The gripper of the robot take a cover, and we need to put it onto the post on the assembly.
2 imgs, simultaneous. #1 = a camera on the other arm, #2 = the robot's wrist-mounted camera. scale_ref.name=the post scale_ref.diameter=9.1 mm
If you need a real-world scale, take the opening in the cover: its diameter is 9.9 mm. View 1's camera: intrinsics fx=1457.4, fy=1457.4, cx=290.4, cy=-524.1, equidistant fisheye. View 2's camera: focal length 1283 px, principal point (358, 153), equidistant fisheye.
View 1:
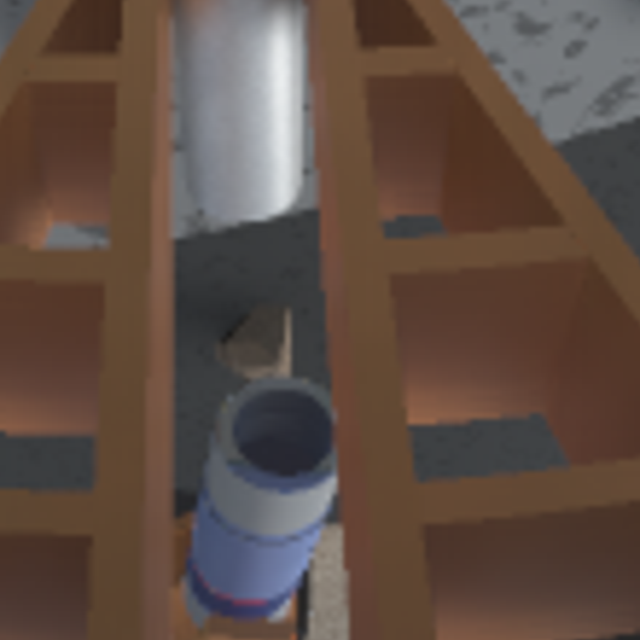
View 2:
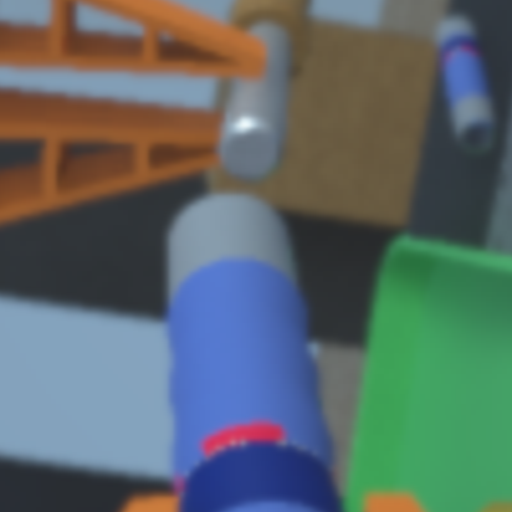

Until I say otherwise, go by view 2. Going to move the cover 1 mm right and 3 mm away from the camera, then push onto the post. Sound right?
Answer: Not yet. Tilt the cover's tail end 8 deg left and 5 deg towards the camera, pivoting on its leading end. Then make that move, and push it straight on.
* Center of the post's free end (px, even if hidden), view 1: (243, 185)
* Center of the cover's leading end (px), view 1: (284, 431)
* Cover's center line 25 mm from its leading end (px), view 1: (260, 511)
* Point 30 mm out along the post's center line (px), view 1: (250, 379)
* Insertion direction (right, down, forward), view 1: [0.00, -0.92, -0.39]
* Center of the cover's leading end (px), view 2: (228, 245)
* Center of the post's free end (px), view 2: (251, 153)
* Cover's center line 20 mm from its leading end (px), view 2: (240, 349)
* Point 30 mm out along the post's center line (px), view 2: (238, 238)
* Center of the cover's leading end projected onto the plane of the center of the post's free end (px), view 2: (246, 131)
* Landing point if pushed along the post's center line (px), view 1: (282, 192)
